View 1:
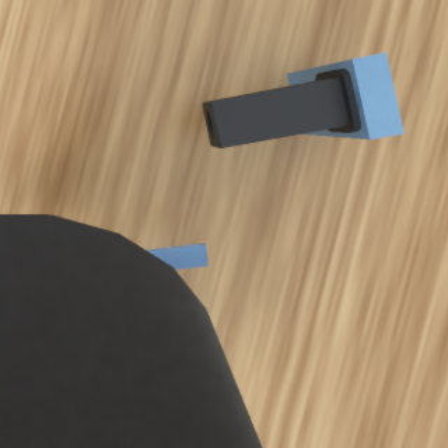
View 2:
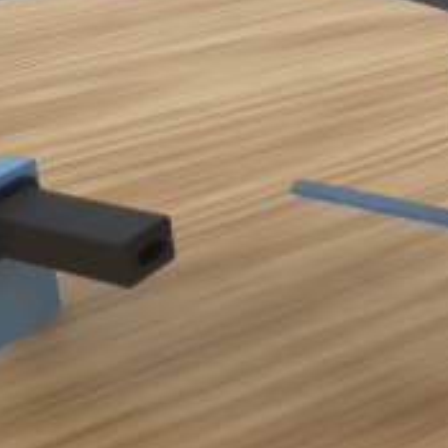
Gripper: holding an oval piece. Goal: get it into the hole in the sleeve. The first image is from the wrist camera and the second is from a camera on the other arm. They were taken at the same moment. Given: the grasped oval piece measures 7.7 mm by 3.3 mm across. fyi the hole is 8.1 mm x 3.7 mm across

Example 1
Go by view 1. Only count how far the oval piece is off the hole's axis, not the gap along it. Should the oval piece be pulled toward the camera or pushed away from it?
pulled
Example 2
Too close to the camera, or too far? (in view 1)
Too far.
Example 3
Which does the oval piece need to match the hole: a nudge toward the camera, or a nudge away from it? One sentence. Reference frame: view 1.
It needs a nudge toward the camera.
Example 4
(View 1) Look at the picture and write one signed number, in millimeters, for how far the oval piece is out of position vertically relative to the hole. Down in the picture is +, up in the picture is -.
+34.9 mm
